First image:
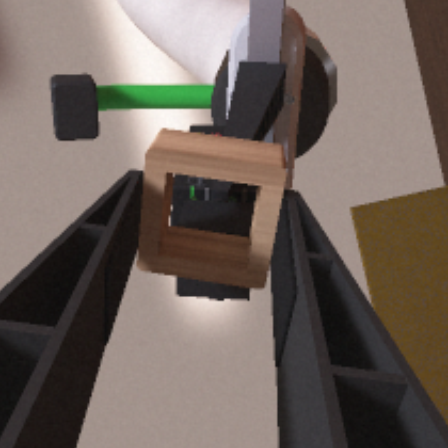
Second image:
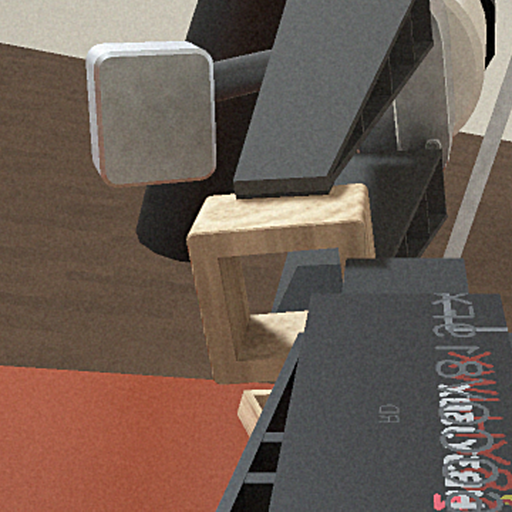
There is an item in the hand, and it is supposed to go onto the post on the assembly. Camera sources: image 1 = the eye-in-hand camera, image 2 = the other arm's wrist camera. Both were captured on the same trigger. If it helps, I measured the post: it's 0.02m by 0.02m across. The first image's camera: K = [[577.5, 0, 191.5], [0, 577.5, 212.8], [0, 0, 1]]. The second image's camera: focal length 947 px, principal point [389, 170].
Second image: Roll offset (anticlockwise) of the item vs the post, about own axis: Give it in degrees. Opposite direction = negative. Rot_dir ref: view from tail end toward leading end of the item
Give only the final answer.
-5
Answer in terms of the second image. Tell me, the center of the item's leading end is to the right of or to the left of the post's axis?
left
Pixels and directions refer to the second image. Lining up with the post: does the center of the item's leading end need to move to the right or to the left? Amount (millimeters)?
right, 21 mm
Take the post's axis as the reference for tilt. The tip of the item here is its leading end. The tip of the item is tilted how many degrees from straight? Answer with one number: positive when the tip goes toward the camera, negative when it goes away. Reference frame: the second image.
-2°
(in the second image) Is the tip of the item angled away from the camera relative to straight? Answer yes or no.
yes
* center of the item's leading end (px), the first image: [214, 194]
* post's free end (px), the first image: [213, 265]
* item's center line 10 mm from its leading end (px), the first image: [210, 210]
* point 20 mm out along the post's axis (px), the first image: [209, 308]
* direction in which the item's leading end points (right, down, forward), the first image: [0.12, -0.41, 0.90]
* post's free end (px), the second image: [404, 311]
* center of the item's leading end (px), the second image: [286, 306]
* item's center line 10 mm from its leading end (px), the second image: [292, 279]
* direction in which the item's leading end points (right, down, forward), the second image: [-0.01, 0.36, -0.93]
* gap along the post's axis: 1 mm
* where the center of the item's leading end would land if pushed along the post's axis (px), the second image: [285, 308]
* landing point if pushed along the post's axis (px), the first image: [214, 193]
